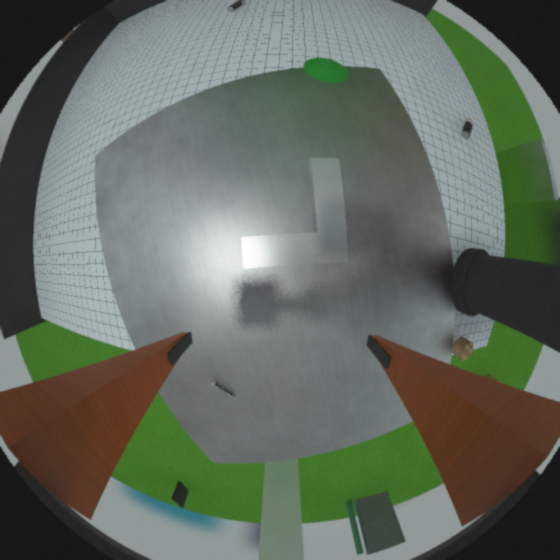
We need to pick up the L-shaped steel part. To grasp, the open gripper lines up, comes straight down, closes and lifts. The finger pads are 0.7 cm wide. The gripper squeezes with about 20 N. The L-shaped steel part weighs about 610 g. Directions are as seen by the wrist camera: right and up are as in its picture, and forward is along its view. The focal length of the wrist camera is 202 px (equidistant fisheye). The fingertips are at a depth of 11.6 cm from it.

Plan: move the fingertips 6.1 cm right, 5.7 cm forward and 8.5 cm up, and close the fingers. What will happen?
It's held firmly, and lifts cleanly.
